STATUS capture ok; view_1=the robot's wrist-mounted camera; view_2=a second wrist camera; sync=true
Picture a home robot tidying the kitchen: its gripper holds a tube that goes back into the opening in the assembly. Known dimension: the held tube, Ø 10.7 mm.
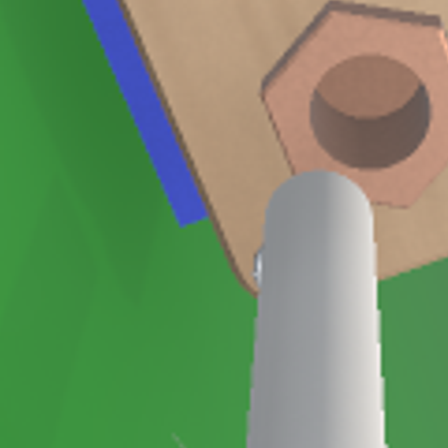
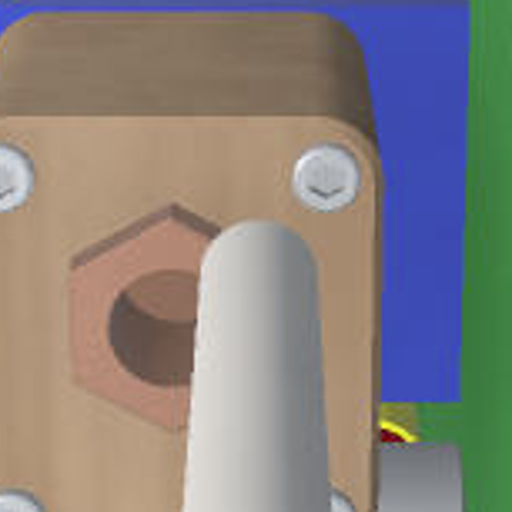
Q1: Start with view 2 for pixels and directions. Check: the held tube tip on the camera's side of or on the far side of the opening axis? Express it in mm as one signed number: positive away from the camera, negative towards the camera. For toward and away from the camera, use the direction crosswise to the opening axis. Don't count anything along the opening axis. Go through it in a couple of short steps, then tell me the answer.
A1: View 2: tip at (258, 275), opening at (171, 329)
View 1: tip at (318, 221), opening at (370, 112)
Let g be the gap along the axis, d the offset away from view 2's camera, and s the offset to the right in view 2
s ≈ 7.8 mm
In view 2 it looks -5.7 mm out along the axis: 0.38 g + 0.92 d - 0.04 s = -5.7
In view 1 it looks 10.3 mm out along the axis: 0.31 g - 0.92 d + 0.23 s = 10.3
Solving: g = 4.5 mm, d = -7.7 mm
=> -7.7
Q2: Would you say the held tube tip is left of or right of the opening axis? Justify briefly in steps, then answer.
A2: Tip at (258, 275), opening at (171, 329)
Gap along the axis ≈ 4.7 mm
Pushed straight in, it lands at (258, 257)
Its miss has a component of 83.0 px right
Scale that way ≈ 10.7 px/mm
Offset = 83.0 / 10.7 = 7.8 mm
=> Right
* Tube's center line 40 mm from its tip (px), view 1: (316, 398)
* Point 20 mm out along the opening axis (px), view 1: (374, 181)
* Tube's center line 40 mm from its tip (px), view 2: (257, 464)
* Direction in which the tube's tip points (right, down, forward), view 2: [-0.02, -0.30, 0.95]
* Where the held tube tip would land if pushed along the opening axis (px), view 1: (318, 204)
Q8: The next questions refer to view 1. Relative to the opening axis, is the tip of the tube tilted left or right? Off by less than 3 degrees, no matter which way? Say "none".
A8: none
